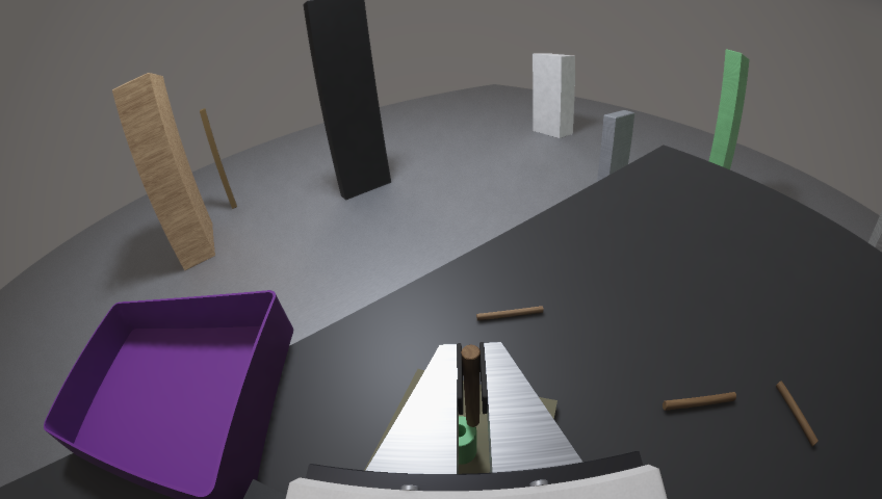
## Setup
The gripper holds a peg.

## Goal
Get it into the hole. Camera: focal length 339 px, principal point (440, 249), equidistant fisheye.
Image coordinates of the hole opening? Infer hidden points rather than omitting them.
(459, 430)
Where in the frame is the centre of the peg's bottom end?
(472, 421)
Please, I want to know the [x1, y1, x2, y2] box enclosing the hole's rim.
[452, 424, 466, 436]
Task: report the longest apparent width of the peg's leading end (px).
13
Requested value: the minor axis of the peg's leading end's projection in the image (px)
12
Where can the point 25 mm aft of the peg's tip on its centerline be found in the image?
(472, 400)
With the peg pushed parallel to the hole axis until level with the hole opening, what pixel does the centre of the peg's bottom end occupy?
(473, 423)
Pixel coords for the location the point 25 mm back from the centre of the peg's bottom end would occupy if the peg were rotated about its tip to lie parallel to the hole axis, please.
(472, 398)
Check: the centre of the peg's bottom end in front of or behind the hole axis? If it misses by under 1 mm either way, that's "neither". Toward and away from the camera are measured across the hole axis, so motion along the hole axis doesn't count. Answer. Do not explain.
Behind
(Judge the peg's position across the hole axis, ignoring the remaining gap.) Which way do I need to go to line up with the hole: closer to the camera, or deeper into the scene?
Closer to the camera.
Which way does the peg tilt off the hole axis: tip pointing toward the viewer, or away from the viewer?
Away
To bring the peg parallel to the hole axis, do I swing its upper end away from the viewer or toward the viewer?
Away
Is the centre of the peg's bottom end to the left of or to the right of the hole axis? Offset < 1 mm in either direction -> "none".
Right
